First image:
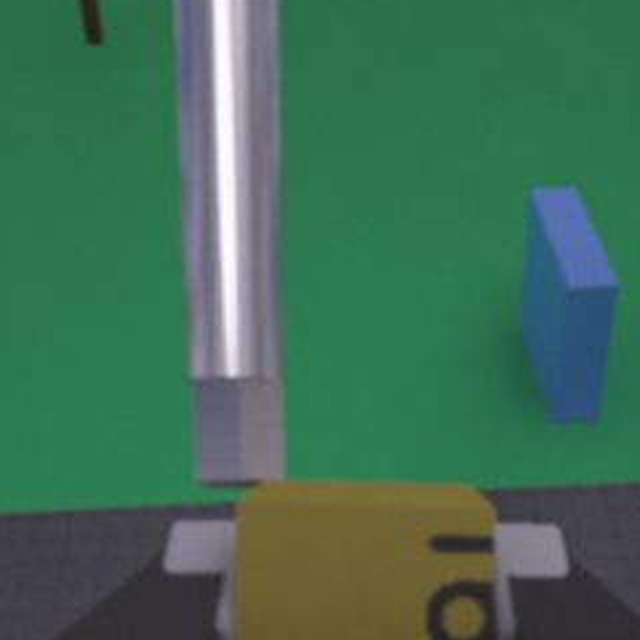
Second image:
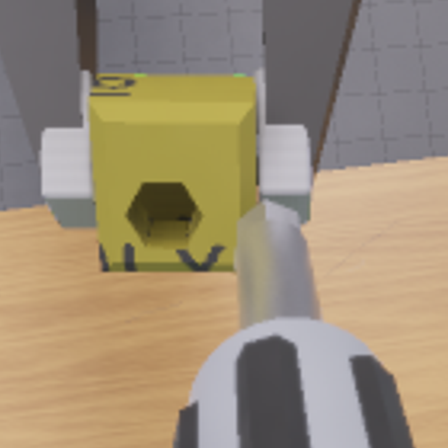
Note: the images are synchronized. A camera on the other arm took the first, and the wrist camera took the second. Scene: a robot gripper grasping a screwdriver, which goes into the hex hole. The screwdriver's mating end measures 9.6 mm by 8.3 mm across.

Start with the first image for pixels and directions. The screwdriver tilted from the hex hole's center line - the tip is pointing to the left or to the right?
right
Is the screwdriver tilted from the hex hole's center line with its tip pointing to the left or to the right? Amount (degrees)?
right, 2°
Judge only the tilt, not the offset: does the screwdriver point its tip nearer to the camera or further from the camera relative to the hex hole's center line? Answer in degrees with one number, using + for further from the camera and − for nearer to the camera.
3
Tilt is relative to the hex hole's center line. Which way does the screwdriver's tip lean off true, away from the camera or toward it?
Away
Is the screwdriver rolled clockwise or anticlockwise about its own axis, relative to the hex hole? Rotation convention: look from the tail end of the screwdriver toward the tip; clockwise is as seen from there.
clockwise
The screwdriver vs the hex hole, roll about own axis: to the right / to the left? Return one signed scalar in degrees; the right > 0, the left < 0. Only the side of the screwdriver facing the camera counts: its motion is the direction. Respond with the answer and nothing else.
-21
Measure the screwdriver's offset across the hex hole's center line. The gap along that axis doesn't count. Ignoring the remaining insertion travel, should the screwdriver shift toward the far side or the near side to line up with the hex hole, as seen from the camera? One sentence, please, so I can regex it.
It should shift toward the near side.
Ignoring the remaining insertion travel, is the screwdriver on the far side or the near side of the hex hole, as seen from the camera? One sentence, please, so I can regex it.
It is on the far side.
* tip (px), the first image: [240, 487]
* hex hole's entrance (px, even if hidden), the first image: [385, 493]
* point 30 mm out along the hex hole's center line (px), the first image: [393, 168]
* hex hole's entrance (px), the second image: [164, 215]
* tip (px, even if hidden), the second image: [269, 233]
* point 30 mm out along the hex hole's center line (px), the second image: [148, 301]
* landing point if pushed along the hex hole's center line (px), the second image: [269, 232]
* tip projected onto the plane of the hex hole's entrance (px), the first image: [239, 491]
